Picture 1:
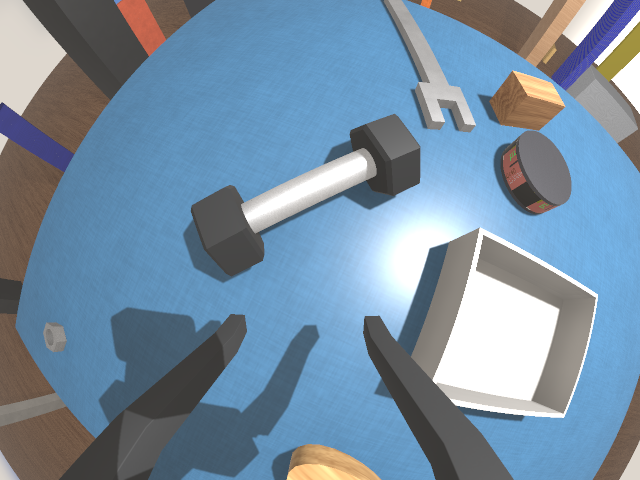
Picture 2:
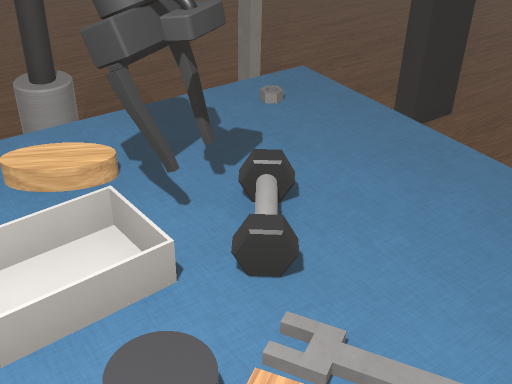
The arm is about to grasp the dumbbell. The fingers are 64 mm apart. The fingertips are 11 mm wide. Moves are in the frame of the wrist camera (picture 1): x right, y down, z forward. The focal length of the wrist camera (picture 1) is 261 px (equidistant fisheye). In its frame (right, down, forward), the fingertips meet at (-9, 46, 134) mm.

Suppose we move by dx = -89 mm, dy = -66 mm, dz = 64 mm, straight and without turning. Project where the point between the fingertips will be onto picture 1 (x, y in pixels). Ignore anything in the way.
(201, 214)

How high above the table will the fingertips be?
17 mm

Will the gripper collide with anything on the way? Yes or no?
Yes
